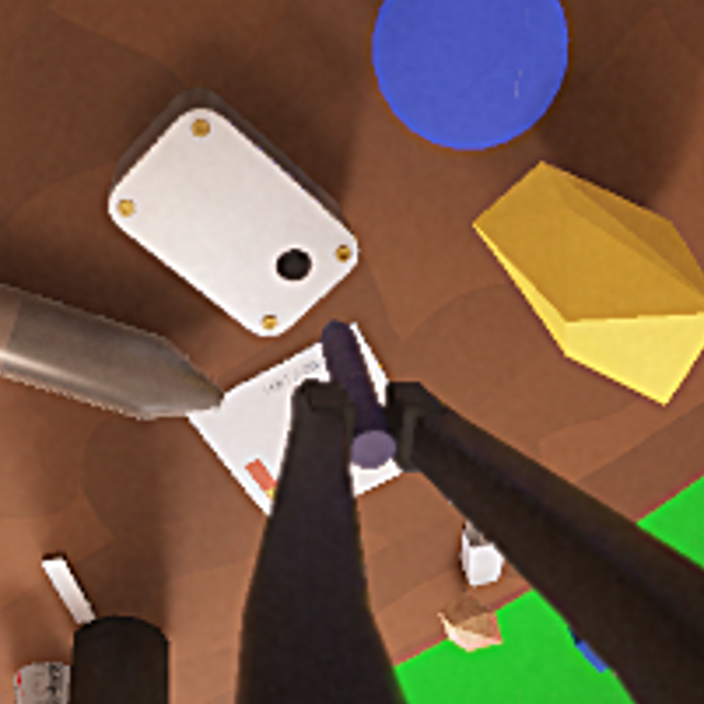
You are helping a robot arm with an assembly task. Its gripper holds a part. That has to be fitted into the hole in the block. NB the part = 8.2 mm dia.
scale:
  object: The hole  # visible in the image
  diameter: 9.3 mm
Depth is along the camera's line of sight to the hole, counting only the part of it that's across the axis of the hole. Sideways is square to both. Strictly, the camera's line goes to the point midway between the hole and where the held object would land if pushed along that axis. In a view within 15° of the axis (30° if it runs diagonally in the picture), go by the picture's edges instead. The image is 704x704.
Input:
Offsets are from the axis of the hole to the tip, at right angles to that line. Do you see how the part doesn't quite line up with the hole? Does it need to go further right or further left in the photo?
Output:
It needs to go further left.
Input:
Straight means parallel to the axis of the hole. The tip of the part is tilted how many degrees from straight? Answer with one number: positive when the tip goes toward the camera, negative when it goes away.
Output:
-3°
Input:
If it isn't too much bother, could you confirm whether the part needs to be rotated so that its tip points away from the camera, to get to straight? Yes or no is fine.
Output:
No
